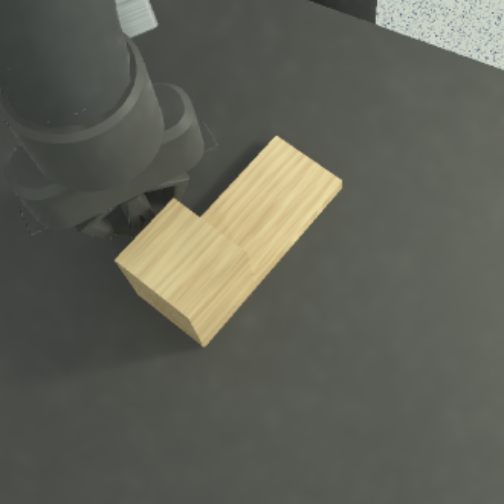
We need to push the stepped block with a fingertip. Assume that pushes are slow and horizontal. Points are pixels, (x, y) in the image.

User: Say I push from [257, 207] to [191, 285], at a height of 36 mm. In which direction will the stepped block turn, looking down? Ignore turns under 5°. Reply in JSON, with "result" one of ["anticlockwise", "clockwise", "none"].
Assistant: {"result": "clockwise"}
